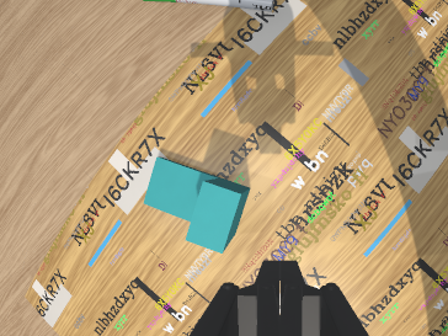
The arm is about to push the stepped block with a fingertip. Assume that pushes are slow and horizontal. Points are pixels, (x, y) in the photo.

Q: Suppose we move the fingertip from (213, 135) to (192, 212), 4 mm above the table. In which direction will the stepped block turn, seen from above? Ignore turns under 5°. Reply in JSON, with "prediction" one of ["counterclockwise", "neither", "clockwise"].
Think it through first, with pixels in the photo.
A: In the photo, it goes mostly down.
The center of mass is at (208, 204). Projected to the push's height, it's at (213, 201).
The push's line passes left of the center of mass.
Pushing down, left of the center of mass, turns it counterclockwise.
Answer: {"prediction": "counterclockwise"}
